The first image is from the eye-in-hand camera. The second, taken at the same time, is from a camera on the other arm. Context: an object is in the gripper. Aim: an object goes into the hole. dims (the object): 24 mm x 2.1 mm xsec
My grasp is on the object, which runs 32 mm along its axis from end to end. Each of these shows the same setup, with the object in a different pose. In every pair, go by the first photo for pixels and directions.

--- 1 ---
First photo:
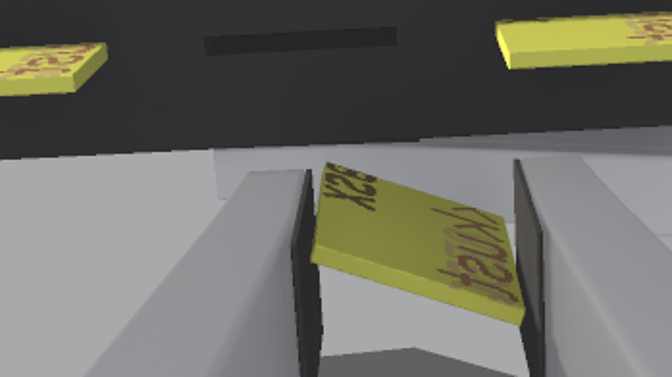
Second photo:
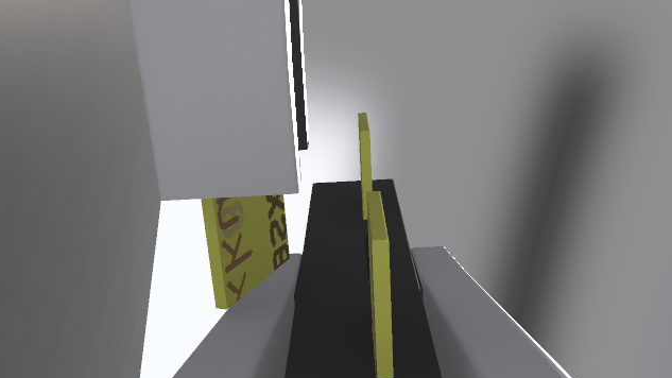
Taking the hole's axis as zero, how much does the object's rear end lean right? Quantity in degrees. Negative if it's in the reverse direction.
0

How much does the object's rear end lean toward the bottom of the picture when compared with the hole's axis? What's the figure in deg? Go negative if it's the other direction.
1

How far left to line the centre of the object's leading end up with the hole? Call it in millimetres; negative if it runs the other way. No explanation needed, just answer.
14.4

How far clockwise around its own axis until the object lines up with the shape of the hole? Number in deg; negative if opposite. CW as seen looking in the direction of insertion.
-21

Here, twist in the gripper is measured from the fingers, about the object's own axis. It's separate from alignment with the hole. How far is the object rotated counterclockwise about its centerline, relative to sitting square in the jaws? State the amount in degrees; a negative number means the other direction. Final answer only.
-21

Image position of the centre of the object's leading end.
[412, 196]

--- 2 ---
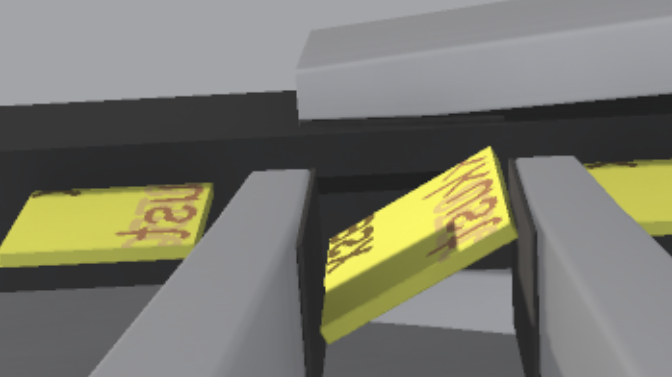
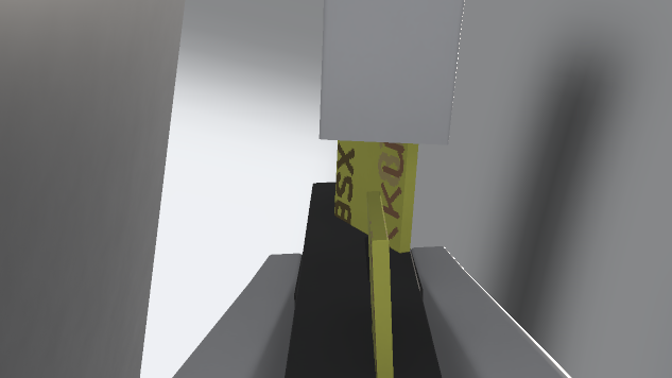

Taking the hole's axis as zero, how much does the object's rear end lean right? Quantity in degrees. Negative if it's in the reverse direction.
0

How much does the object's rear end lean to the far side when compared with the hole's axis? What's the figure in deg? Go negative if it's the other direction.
-6

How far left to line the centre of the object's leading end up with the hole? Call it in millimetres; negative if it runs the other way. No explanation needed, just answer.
2.0

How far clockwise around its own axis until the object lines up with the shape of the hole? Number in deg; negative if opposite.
28

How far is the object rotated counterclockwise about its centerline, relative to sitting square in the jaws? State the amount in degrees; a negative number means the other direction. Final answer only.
28

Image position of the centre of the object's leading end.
[413, 199]

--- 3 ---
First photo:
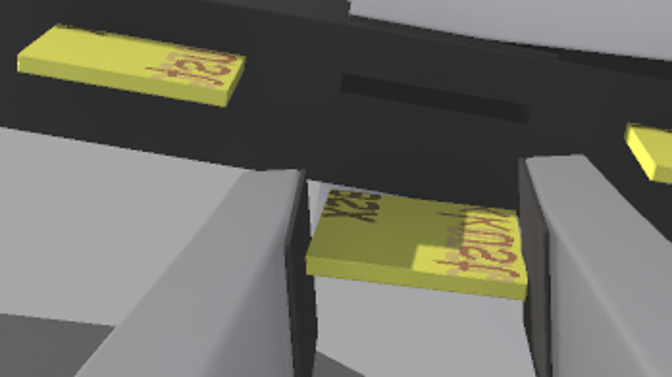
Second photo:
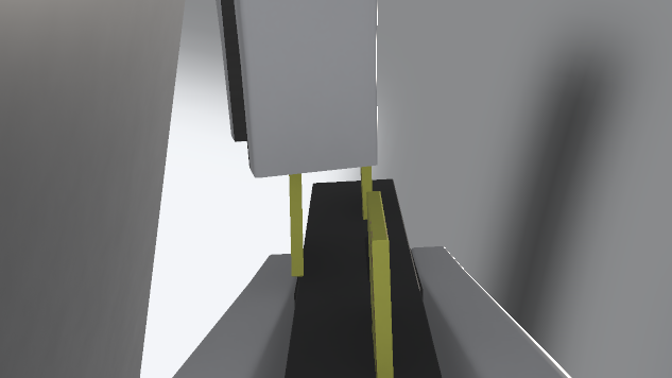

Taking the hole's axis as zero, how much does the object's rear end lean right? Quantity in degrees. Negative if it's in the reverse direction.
-2

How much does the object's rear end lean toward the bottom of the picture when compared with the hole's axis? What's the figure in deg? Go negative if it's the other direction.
-3

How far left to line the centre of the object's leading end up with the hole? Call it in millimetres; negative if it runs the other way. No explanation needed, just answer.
-1.6

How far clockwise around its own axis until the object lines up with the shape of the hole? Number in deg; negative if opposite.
4

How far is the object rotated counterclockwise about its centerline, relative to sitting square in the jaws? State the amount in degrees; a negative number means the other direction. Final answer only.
-9

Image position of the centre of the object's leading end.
[421, 207]
